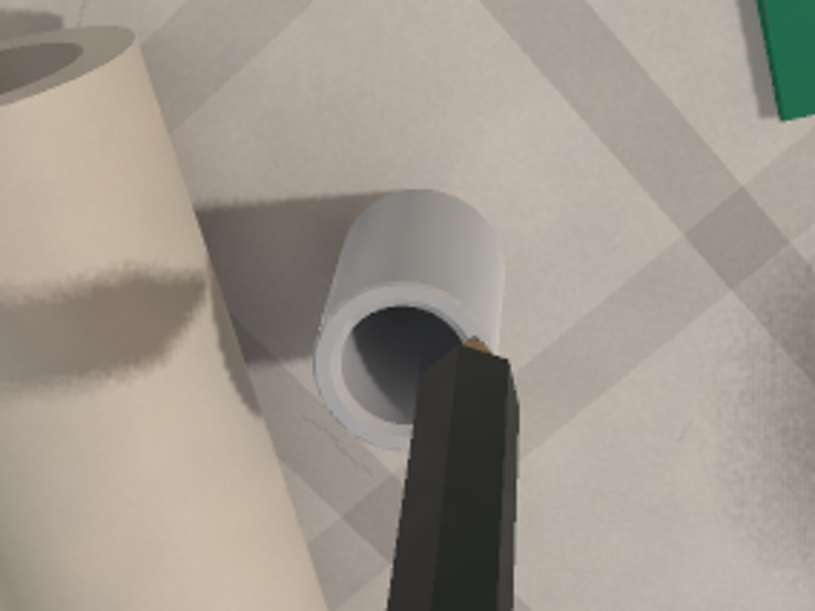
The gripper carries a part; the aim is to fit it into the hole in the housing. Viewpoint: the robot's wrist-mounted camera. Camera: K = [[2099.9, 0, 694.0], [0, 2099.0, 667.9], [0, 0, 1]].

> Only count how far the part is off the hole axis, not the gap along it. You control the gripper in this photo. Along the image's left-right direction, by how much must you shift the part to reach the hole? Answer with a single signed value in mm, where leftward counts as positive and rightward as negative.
+7 mm
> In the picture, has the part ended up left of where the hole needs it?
No
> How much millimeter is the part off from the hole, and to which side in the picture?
7 mm to the right
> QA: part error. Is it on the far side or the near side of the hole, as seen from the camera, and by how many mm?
Near side, 10 mm
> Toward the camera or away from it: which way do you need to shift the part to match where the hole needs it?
Away
